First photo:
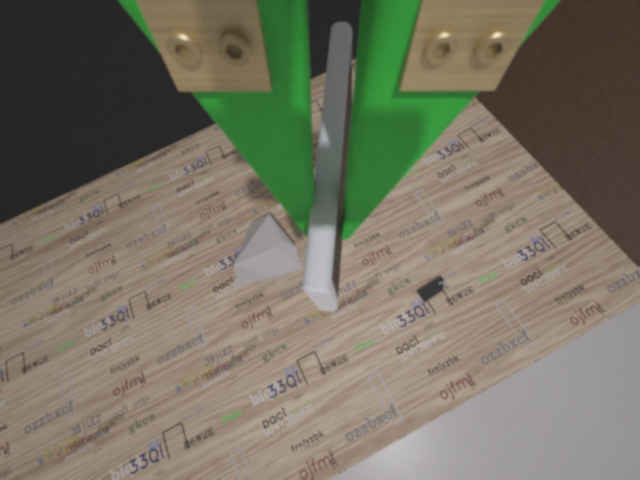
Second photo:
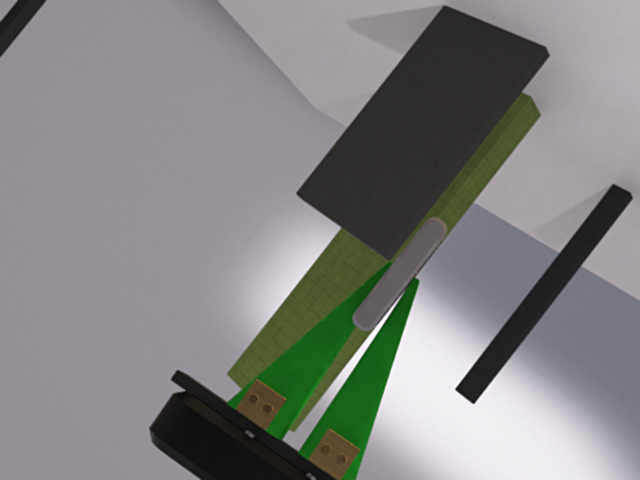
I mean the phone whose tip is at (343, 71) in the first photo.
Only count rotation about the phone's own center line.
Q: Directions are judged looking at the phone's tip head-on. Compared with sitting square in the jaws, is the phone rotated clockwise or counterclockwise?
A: clockwise
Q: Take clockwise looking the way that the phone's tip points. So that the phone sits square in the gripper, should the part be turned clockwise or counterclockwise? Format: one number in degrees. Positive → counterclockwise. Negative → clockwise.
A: -5.4
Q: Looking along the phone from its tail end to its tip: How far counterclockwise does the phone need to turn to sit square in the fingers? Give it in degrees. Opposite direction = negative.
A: -5.4
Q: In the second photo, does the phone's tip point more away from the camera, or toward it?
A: toward
